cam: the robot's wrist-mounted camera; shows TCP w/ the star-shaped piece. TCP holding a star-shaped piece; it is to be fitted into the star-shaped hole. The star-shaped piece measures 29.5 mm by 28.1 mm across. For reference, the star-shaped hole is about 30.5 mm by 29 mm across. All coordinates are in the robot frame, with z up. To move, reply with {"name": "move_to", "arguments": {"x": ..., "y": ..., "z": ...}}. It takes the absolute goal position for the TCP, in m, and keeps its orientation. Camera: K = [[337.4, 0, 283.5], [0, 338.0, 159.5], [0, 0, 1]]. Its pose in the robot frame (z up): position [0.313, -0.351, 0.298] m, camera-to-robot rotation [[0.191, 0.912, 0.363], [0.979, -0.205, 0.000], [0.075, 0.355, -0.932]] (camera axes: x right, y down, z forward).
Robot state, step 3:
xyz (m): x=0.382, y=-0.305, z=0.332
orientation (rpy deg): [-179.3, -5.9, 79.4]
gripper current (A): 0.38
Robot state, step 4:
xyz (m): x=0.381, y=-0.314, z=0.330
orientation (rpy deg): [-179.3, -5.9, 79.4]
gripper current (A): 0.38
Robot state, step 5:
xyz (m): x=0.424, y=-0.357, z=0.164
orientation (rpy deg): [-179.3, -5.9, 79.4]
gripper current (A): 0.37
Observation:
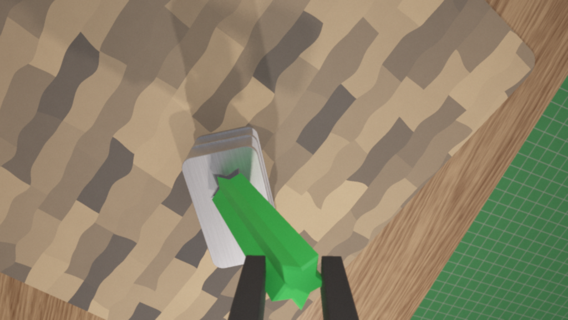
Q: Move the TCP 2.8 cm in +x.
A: {"name": "move_to", "arguments": {"x": 0.452, "y": -0.357, "z": 0.164}}

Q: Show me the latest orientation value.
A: [-179.3, -5.9, 79.4]

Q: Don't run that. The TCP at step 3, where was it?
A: x=0.382, y=-0.305, z=0.332

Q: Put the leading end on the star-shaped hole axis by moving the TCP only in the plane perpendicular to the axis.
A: {"name": "move_to", "arguments": {"x": 0.424, "y": -0.357, "z": 0.164}}
